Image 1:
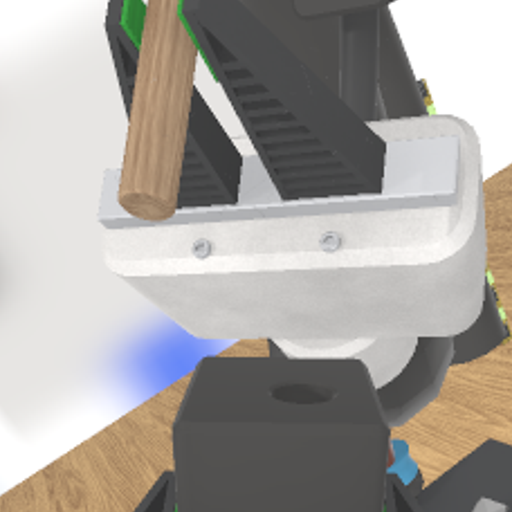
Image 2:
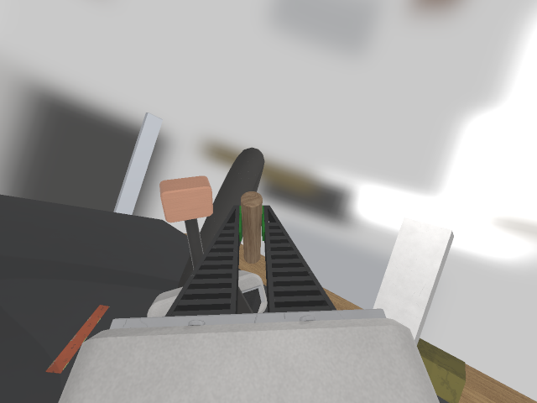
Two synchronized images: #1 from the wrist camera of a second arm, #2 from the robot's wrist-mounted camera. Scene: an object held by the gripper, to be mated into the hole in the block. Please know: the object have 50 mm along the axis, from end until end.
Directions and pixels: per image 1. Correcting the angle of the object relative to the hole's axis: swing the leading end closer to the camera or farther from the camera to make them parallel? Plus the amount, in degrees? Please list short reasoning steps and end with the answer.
If it were straight, the object would be seen about 85° from end-on
It's seen about 118° from end-on
Its back end leans 118 - 85 = 33° farther from the camera, so its leading end points closer to the camera
Answer: 33° farther

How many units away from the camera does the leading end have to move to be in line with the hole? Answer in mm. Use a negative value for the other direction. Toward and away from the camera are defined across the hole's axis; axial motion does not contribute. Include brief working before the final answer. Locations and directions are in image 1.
Image 1: leading end at x=146, y=207, hole at x=302, y=391
Image 2: leading end at x=252, y=256, hole at x=211, y=304
Let g be the gap along the axis, d the offset away from image 1's camera, and s the offset to the right in image 1
s ≈ -26.2 mm
In image 1 it looks 30.4 mm out along the axis: 0.94 g + 0.33 d + 0.04 s = 30.4
In image 2 it looks 19.6 mm out along the axis: 0.83 g - 0.55 d - 0.08 s = 19.6
Solving: g = 29.2 mm, d = 12.2 mm
Answer: -12.2

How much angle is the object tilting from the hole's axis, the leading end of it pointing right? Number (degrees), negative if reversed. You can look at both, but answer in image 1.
-8
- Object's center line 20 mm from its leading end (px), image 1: x=161, y=101
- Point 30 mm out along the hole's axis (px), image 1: x=307, y=210
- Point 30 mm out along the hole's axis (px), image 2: x=203, y=260
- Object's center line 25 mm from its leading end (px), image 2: x=251, y=231
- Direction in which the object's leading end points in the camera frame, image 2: [-0.04, 0.67, 0.74]
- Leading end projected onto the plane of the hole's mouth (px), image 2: x=257, y=299
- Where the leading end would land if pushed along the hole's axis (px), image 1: x=158, y=371
